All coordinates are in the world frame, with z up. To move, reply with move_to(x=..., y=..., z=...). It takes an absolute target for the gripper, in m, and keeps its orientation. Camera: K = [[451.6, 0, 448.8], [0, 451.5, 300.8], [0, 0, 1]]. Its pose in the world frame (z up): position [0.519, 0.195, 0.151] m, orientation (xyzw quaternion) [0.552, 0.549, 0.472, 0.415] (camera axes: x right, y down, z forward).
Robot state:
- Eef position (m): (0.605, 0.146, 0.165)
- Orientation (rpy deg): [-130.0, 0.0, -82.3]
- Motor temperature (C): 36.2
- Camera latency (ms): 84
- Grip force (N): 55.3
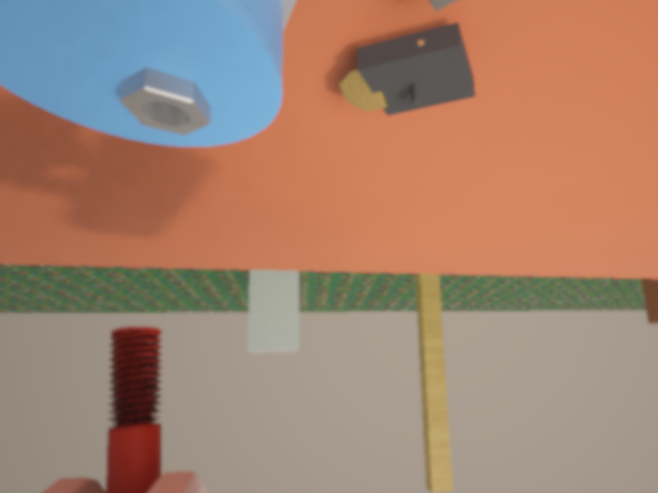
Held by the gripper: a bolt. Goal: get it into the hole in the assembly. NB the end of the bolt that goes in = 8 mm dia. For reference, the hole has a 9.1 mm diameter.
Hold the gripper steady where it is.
move_to(x=0.605, y=0.146, z=0.165)

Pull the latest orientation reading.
[-130.0, 0.0, -82.3]
